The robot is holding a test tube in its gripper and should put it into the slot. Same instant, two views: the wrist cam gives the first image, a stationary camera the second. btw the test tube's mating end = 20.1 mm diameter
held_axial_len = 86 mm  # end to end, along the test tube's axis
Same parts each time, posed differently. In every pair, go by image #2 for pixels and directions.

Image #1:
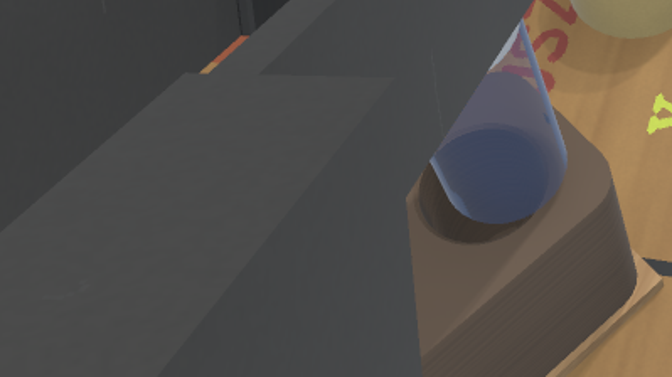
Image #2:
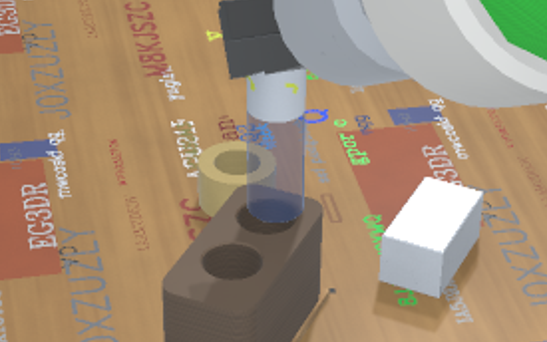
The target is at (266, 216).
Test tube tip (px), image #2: (275, 208)

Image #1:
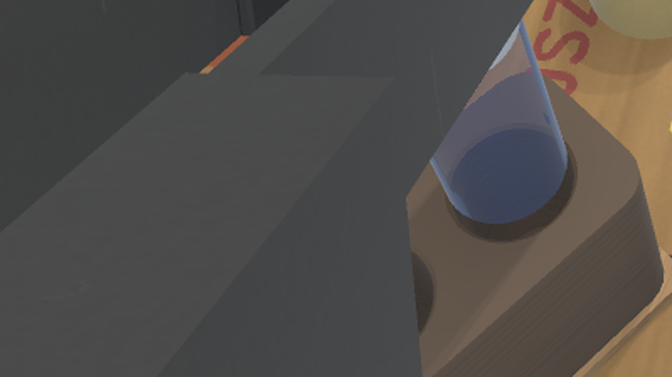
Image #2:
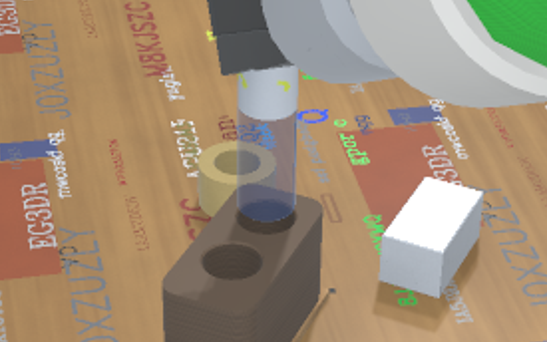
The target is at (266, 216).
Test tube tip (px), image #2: (266, 206)

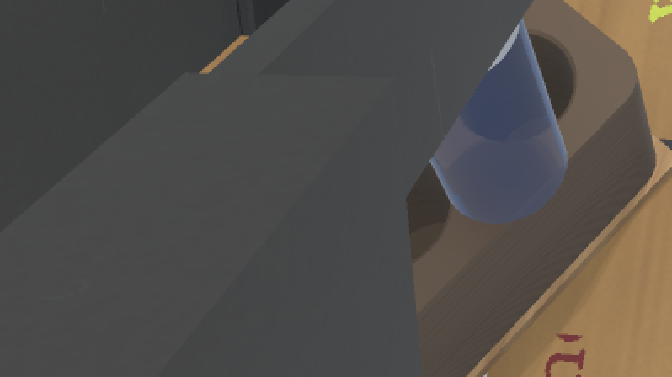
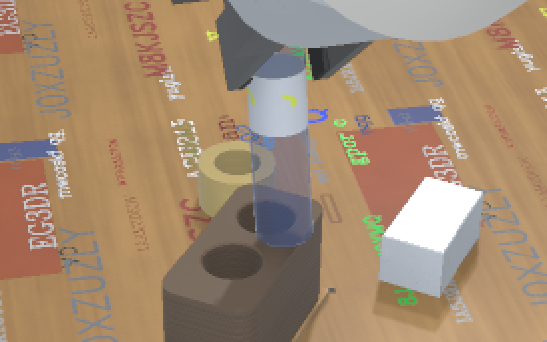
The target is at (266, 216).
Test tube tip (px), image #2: (284, 233)

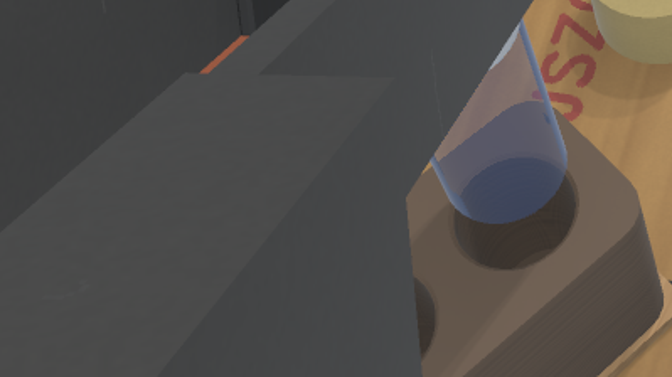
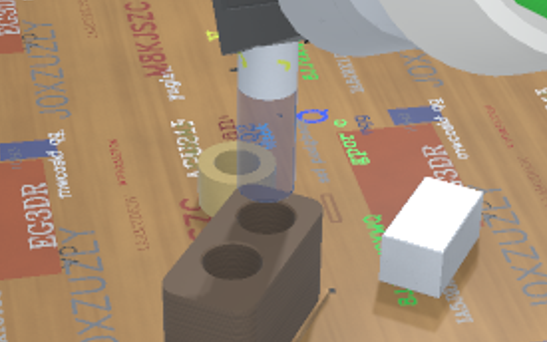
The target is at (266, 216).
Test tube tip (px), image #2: (266, 188)

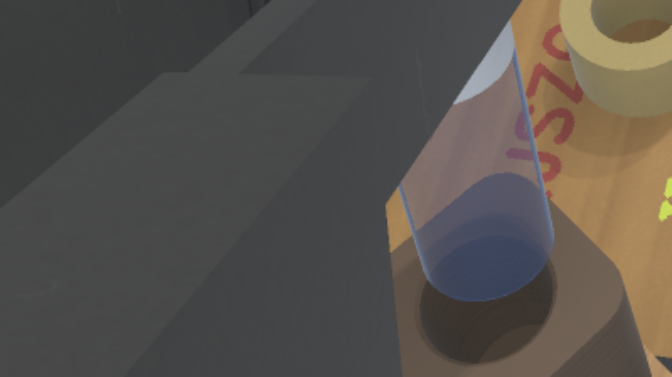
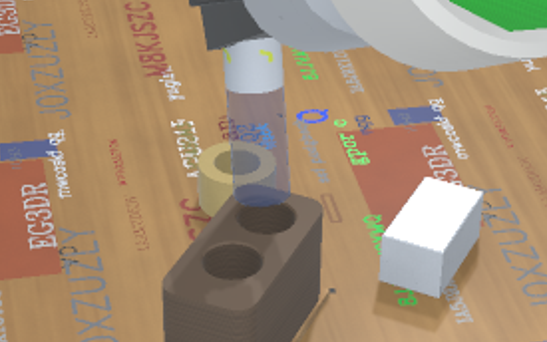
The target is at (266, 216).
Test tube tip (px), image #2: (262, 197)
